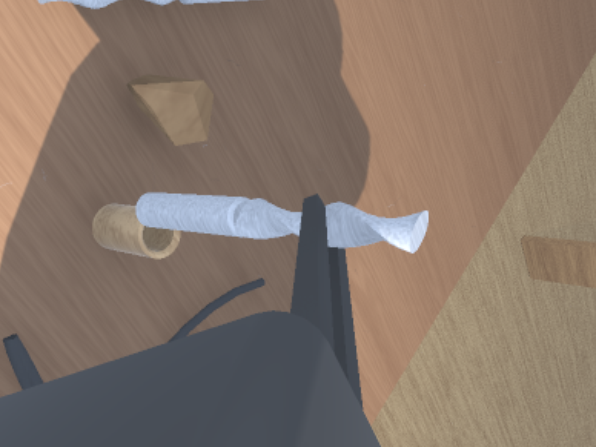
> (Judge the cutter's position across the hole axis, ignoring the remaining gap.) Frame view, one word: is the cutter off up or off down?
up
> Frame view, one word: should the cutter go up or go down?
down
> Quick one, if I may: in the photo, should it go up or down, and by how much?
Down, 8.7 mm
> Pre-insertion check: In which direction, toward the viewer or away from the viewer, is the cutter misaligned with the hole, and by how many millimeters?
Toward the viewer, 12.8 mm
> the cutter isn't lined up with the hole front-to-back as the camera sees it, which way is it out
forward, toward the camera
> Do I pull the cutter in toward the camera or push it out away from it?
Push it out away from the camera, 12.8 mm.
